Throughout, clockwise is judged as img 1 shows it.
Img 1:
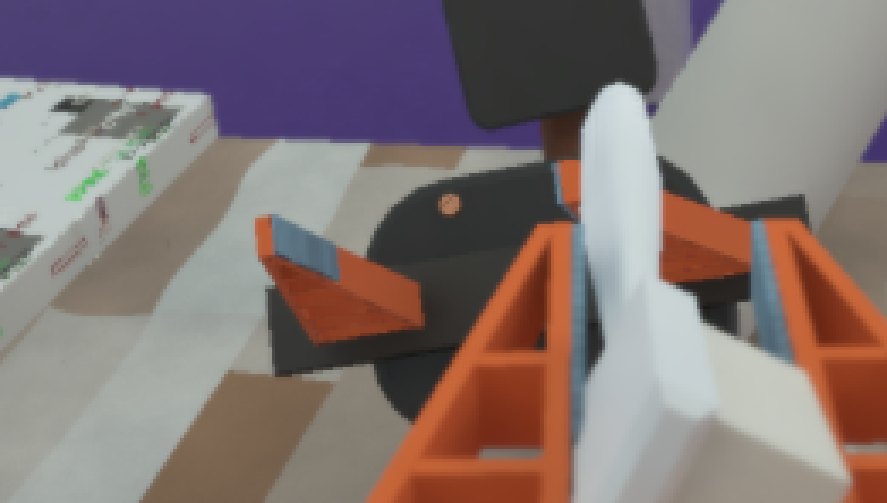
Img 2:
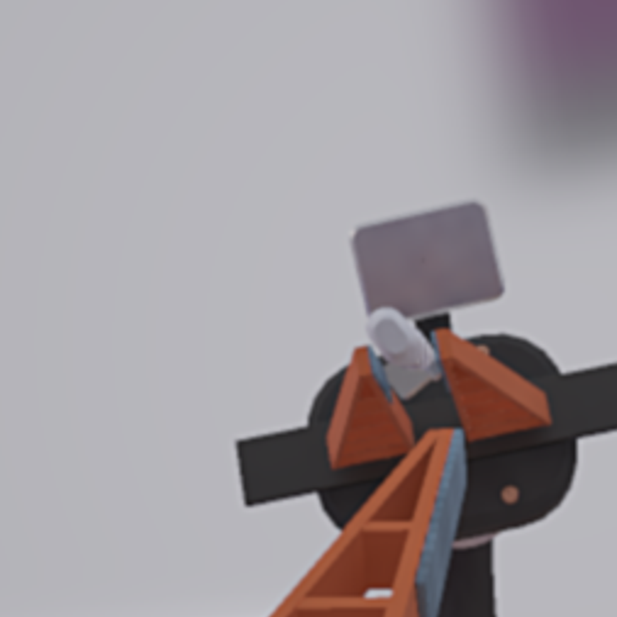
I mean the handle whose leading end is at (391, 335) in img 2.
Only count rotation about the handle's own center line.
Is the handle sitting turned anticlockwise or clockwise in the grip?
Clockwise
